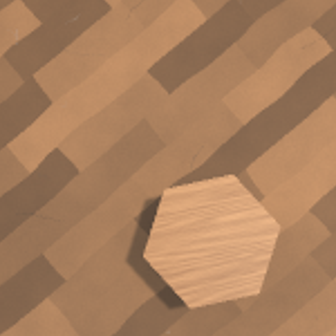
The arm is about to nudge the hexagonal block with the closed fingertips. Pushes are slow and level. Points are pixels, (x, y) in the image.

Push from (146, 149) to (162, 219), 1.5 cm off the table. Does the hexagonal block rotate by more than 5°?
Yes.
